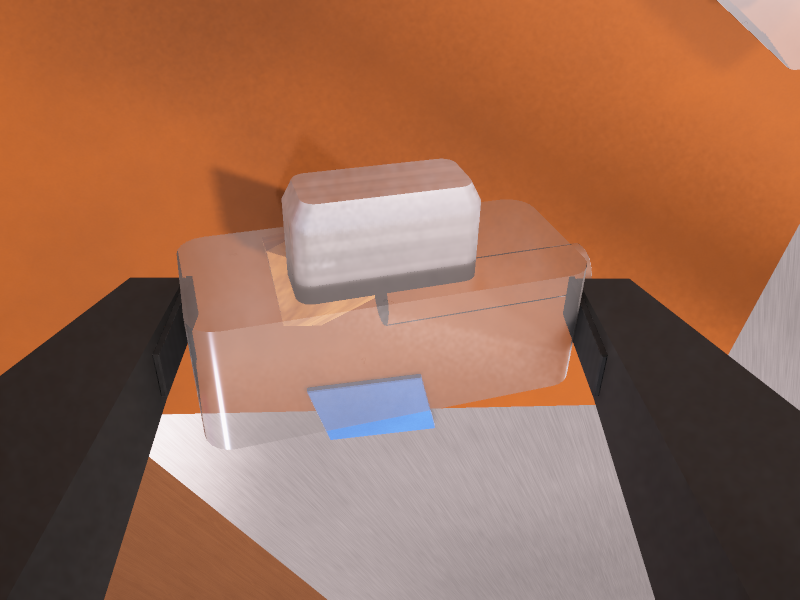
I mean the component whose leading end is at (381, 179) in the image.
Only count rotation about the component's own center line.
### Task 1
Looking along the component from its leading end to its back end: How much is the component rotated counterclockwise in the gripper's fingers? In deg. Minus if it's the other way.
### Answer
16.0
